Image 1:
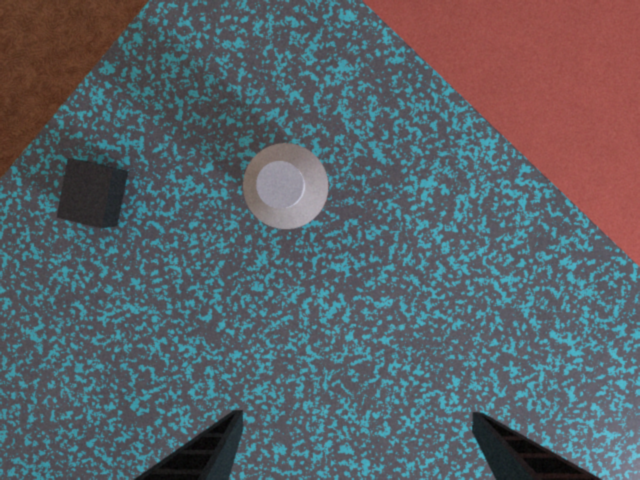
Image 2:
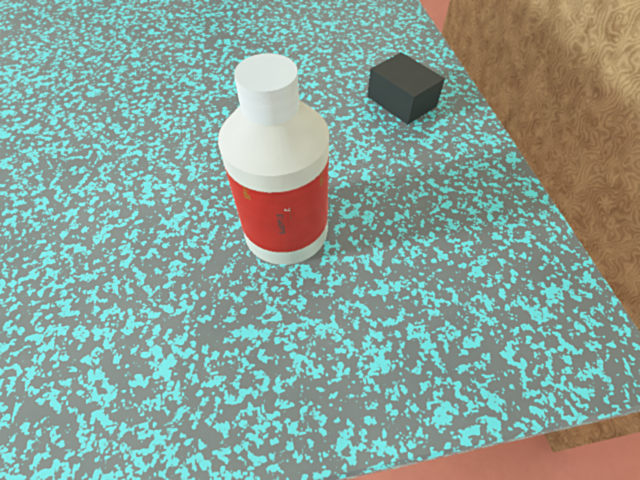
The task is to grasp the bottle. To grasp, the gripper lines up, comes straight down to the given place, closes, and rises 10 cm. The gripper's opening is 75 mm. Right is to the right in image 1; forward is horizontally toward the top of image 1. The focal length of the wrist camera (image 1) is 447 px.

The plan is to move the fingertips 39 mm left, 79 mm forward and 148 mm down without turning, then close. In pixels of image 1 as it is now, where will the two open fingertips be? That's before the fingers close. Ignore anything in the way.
(223, 188) and (340, 188)

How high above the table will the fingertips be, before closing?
98 mm

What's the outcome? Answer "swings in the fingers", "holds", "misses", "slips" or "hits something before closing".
holds
